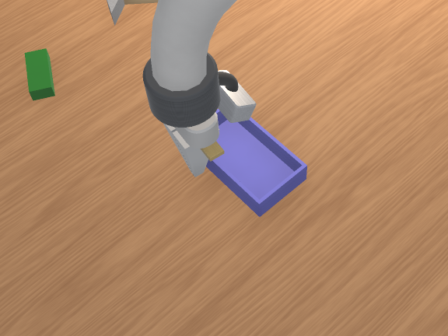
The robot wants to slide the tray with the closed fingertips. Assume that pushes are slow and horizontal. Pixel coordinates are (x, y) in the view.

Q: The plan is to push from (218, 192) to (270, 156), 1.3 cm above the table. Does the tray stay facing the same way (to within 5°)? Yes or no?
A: No
